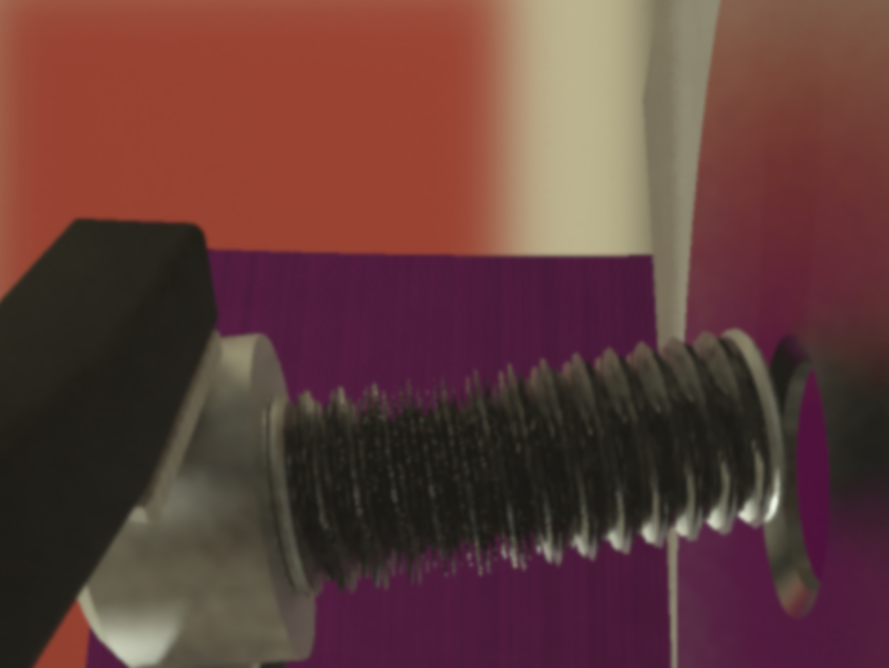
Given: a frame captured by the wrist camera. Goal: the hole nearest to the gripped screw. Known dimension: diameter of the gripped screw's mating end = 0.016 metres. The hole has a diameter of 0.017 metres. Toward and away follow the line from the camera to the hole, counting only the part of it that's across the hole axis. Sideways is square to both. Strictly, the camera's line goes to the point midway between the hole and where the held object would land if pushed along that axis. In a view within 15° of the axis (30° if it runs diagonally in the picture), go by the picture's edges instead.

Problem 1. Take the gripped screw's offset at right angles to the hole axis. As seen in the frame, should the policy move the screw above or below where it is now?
Below
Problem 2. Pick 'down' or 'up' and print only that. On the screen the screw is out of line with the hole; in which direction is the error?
up
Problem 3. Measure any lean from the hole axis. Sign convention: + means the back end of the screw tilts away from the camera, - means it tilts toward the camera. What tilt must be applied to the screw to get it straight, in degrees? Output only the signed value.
+4
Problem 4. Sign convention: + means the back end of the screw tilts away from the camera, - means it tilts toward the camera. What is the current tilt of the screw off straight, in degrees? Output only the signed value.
-4
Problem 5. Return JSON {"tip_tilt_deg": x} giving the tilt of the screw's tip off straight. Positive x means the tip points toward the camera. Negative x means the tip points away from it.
{"tip_tilt_deg": -4}
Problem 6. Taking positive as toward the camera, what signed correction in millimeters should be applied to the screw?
+5 mm
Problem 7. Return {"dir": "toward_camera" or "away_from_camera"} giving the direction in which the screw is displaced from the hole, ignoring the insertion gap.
{"dir": "away_from_camera"}
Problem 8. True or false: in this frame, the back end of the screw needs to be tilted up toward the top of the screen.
True
